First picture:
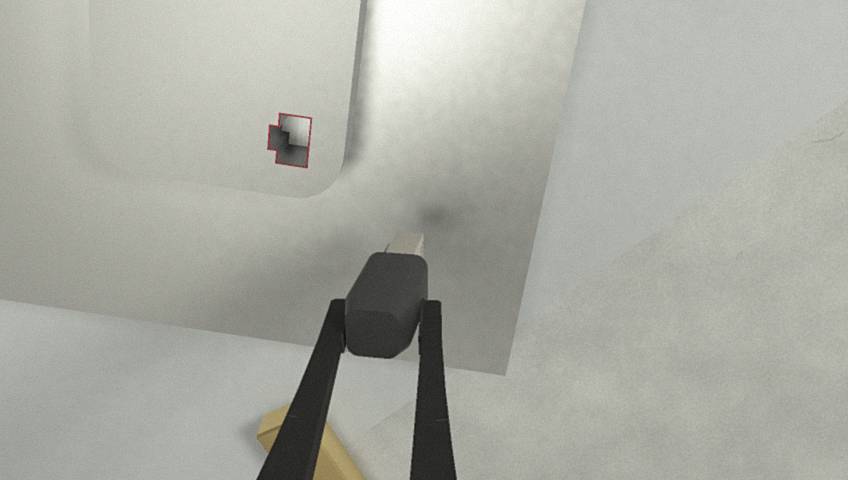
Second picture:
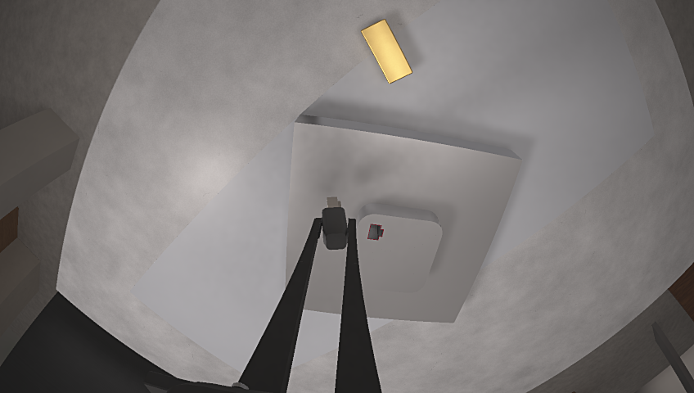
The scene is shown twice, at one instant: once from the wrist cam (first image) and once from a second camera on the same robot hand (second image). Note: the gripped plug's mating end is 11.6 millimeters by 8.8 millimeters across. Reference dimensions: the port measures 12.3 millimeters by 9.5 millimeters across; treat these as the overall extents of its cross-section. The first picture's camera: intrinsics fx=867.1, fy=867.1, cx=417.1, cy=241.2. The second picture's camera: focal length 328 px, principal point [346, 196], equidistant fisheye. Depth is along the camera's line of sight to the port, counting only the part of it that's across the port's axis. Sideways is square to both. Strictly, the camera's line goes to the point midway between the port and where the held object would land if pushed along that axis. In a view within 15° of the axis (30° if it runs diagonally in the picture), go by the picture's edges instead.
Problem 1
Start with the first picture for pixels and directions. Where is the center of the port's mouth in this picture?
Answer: [293, 140]
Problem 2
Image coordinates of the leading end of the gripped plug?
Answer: [410, 253]
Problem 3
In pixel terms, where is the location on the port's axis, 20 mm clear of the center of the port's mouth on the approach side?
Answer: [276, 167]
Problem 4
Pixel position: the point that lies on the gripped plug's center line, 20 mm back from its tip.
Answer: [393, 288]
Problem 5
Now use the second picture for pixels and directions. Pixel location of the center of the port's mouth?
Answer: [374, 232]
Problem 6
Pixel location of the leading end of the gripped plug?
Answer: [332, 204]
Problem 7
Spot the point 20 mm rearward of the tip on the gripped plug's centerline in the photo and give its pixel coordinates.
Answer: [333, 220]
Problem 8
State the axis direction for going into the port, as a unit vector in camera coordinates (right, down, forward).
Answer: [0.03, -0.46, 0.89]
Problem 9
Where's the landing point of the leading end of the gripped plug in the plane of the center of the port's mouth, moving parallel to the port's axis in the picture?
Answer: [333, 199]
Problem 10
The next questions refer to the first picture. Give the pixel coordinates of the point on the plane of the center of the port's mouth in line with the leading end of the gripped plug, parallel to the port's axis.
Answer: [412, 241]
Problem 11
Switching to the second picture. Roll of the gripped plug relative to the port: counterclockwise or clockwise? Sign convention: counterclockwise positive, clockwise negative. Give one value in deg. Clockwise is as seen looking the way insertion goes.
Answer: 8
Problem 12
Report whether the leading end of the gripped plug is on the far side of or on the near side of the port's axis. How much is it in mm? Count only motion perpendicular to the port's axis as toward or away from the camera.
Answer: 25.9 mm to the near side
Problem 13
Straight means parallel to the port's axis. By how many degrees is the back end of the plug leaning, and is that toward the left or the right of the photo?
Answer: 7°, toward the right.
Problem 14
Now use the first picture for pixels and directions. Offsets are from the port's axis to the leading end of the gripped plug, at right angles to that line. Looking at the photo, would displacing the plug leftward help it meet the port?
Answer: Yes
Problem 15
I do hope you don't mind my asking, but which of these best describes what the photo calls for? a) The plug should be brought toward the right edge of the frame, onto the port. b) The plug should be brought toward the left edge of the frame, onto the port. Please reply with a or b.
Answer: b
